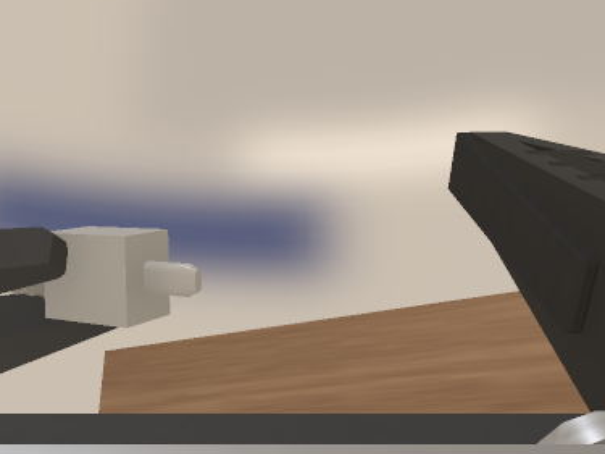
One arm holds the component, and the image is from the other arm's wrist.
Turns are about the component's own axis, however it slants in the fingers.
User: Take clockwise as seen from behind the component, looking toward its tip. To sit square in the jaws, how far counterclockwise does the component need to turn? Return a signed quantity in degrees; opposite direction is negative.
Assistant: 30
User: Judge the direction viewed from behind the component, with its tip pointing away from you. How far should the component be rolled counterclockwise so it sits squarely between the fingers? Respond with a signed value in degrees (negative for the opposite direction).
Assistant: 30
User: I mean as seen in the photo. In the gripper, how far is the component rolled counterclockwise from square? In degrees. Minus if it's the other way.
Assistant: 30
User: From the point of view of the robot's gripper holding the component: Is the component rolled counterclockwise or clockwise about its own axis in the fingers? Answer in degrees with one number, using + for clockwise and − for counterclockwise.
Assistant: 30
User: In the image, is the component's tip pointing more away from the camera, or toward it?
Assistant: toward
